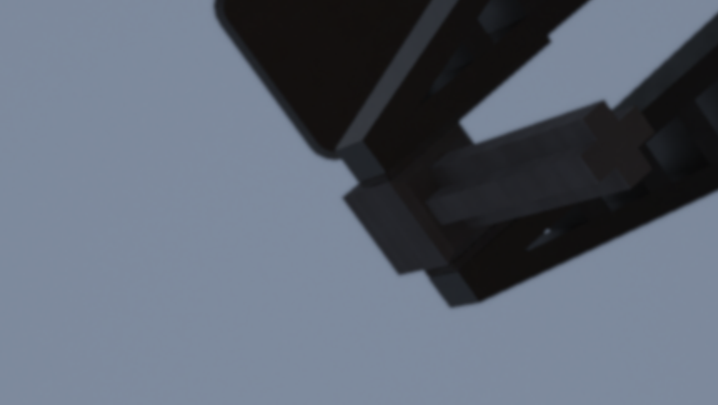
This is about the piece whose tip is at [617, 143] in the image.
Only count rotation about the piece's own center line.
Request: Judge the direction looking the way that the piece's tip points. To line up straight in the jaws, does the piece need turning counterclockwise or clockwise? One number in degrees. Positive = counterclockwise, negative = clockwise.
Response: 0
